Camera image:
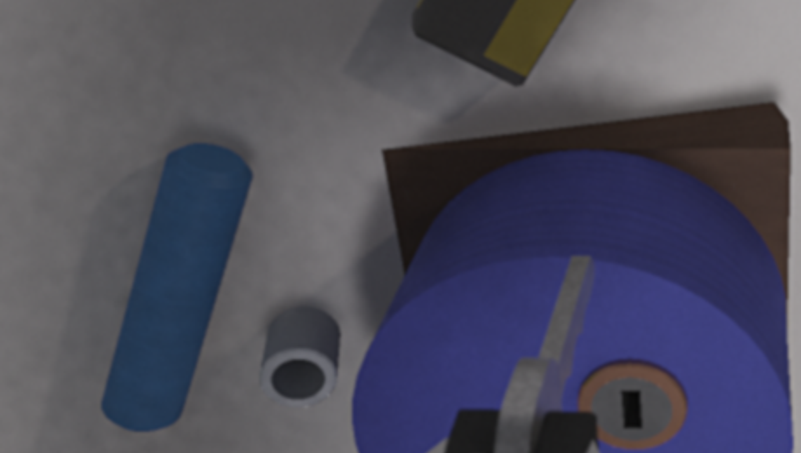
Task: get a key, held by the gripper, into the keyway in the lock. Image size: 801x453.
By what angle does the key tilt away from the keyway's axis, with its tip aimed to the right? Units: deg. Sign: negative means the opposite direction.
1.8
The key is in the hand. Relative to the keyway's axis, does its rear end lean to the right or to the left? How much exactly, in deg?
left, 1.8°
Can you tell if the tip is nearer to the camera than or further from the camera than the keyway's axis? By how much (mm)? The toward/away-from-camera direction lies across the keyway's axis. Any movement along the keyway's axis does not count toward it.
nearer, 30.7 mm
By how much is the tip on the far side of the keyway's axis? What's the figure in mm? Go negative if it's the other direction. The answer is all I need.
-30.7
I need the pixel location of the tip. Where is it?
[585, 268]
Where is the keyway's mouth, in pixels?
[631, 409]
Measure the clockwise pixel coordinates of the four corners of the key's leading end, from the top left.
[576, 261], [594, 261], [594, 275], [577, 274]
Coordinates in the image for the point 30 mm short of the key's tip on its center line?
[547, 393]
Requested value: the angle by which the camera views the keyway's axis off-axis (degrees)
41.1°
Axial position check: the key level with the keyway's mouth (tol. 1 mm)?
no
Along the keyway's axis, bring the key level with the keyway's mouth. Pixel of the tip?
[590, 248]
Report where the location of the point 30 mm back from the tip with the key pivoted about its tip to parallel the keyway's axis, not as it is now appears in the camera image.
[554, 397]
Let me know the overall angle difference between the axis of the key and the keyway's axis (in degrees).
1.9°
